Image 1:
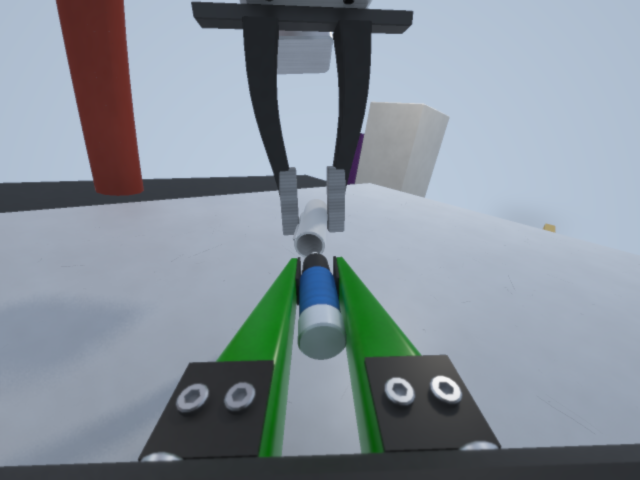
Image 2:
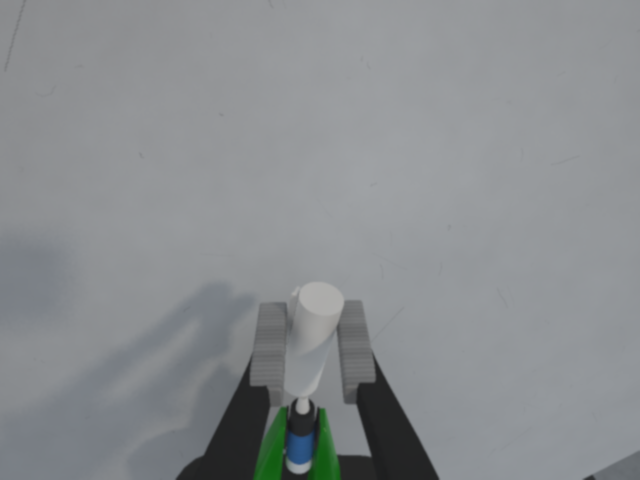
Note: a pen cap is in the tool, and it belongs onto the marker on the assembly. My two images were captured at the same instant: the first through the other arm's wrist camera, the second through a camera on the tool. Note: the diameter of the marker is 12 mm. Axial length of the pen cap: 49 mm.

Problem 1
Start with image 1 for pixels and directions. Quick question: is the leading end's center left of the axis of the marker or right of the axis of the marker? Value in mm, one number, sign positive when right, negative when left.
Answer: -2.2
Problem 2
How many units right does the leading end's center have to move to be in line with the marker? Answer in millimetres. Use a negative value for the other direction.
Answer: +2.2
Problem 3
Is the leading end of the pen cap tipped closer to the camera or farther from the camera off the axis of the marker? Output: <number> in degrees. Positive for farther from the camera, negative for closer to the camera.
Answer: +4
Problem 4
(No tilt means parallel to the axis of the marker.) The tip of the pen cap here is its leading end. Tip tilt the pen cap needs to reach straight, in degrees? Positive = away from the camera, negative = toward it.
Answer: -4°
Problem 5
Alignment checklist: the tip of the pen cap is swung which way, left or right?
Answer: left
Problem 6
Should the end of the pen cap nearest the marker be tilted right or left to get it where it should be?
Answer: right
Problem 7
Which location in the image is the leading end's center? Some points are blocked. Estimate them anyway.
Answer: (309, 245)
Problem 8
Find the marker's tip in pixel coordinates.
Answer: (314, 255)
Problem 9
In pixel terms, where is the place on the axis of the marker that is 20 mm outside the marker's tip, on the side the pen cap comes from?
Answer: (313, 238)
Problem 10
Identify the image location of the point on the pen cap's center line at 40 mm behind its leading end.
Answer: (315, 214)
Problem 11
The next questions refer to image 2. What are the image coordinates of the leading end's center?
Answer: (299, 379)
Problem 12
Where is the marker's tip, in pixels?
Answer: (303, 396)
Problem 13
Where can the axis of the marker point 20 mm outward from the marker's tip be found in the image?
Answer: (305, 365)
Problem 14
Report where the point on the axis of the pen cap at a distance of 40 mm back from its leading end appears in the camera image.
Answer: (317, 314)
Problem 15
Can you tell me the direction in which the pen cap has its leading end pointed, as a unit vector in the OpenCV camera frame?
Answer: [-0.19, 0.78, 0.59]
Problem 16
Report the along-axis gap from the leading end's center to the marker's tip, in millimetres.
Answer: 10.8 mm
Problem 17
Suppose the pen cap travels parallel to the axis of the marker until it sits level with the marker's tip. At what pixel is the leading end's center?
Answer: (298, 395)
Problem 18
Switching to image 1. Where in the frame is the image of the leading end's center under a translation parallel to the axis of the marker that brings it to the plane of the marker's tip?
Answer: (310, 255)
